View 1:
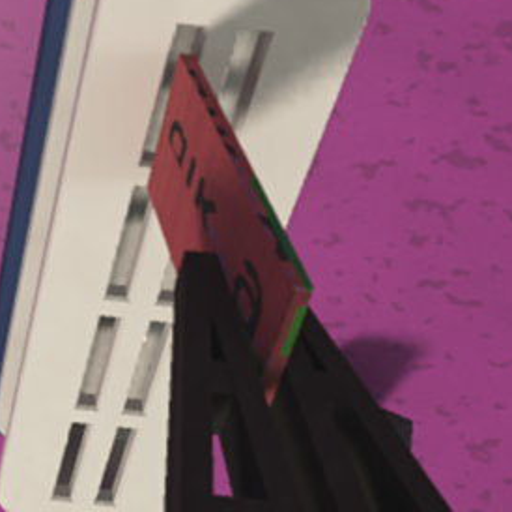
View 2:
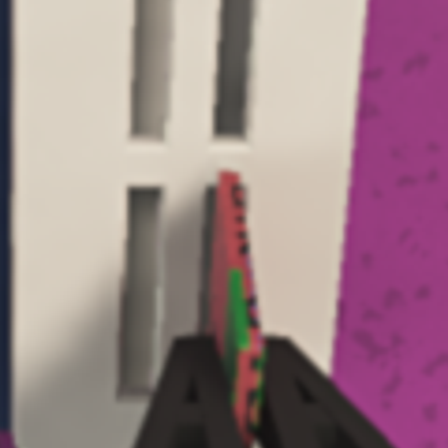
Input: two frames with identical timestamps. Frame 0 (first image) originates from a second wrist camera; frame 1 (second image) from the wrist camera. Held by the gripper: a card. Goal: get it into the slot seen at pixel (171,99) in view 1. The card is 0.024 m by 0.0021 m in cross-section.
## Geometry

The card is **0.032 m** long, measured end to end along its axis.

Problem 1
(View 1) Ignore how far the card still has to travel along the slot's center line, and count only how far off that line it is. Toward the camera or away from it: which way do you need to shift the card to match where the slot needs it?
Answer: Toward
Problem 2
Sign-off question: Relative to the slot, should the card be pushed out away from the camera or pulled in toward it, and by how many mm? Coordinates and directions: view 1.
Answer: In toward the camera, 3.2 mm
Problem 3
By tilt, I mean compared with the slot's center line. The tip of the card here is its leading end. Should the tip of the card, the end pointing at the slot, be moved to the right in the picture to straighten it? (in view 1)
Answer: Yes
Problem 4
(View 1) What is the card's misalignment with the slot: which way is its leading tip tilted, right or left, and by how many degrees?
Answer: Left, 5 degrees
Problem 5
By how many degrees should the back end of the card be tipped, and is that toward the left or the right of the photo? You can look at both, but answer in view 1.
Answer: 5°, toward the left.
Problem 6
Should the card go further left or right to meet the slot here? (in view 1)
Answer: right
